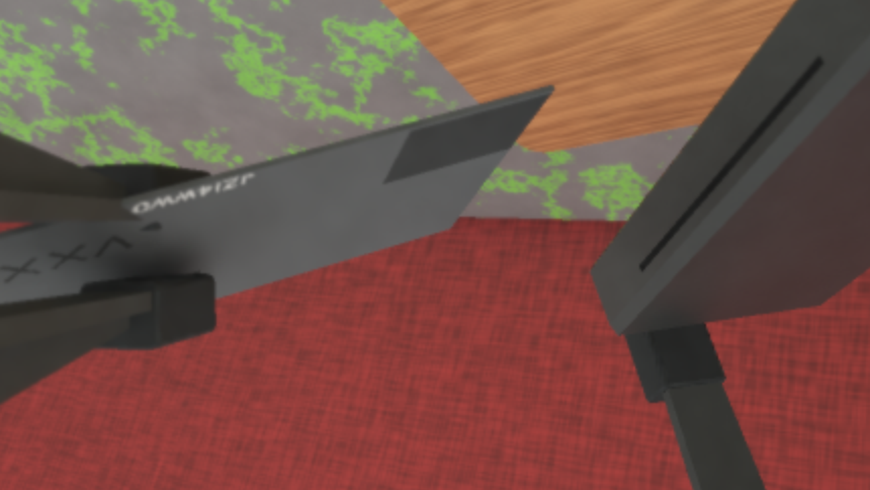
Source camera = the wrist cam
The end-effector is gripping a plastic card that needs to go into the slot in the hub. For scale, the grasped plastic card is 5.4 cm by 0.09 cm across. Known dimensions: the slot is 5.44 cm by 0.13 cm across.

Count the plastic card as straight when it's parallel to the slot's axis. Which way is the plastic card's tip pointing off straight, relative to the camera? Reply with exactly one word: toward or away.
away
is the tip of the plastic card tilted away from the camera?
yes
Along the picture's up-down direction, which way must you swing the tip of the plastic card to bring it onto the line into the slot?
Downward
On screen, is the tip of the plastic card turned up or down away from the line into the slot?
up
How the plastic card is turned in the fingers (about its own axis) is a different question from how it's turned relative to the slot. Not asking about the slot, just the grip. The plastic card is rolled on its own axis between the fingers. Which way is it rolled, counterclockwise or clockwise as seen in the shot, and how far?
Counterclockwise, 22°
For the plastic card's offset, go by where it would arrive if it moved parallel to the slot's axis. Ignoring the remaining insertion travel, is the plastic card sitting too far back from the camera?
Yes.
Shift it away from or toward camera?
Toward
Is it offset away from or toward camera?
Away
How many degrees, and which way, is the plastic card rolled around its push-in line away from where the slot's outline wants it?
8° clockwise.
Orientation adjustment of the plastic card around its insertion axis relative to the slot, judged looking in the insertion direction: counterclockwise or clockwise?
counterclockwise
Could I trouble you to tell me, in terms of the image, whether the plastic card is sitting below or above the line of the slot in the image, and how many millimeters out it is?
Above, 6 mm
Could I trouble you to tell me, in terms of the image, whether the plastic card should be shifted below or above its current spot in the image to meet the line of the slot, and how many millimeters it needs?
Below, 6 mm
